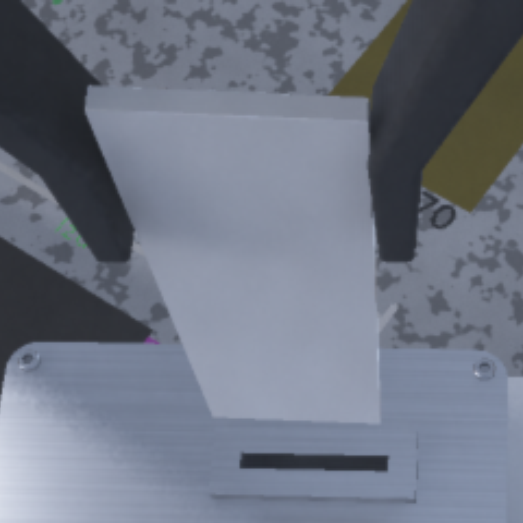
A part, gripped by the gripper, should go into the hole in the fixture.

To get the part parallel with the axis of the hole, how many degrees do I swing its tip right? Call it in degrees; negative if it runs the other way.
+1
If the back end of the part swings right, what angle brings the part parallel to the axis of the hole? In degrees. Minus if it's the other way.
-1
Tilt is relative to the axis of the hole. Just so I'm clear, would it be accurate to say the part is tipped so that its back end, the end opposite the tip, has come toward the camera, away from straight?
Yes
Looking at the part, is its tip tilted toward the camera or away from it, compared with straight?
away
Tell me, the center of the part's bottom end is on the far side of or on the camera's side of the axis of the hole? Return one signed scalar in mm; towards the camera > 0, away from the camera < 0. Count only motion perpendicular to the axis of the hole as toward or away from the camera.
+2.9
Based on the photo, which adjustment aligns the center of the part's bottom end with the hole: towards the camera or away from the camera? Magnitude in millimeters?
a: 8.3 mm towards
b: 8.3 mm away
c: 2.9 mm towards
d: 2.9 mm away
d
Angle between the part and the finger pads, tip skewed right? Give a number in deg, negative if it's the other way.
-4
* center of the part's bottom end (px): (297, 412)
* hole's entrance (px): (314, 462)
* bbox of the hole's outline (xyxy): [239, 452, 388, 471]
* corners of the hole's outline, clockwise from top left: (240, 452), (388, 455), (387, 471), (239, 468)
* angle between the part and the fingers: 9°
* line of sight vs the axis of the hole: 25°
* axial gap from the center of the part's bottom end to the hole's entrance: 30.7 mm
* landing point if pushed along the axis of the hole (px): (314, 474)
